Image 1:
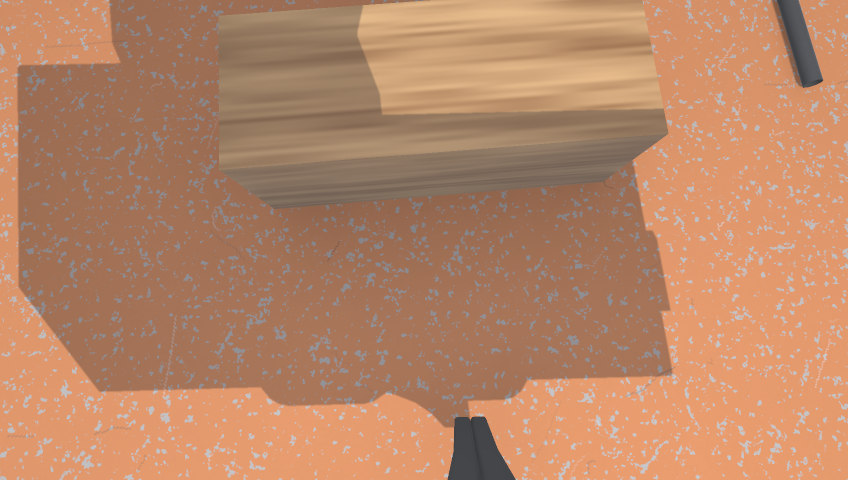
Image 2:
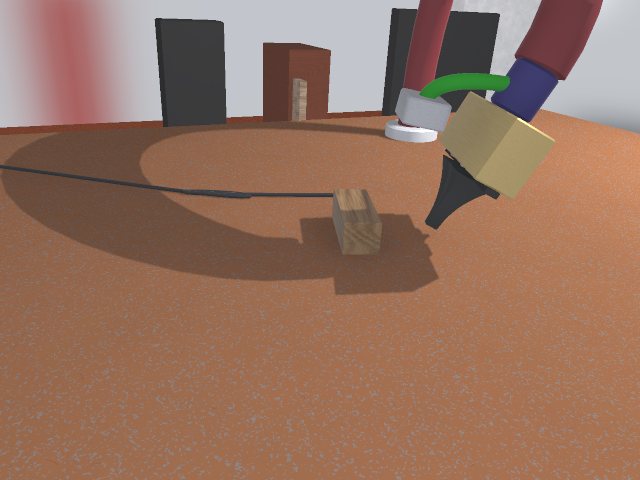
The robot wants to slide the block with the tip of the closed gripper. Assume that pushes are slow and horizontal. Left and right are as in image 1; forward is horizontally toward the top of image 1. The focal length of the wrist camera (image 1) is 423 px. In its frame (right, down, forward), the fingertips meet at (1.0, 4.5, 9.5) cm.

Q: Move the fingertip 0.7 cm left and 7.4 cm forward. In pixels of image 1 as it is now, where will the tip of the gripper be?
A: (435, 129)

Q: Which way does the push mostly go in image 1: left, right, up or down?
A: up

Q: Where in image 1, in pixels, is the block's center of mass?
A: (435, 109)

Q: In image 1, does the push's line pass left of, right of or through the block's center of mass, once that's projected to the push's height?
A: Through it

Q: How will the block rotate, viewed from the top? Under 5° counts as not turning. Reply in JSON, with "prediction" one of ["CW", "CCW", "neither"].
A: {"prediction": "neither"}
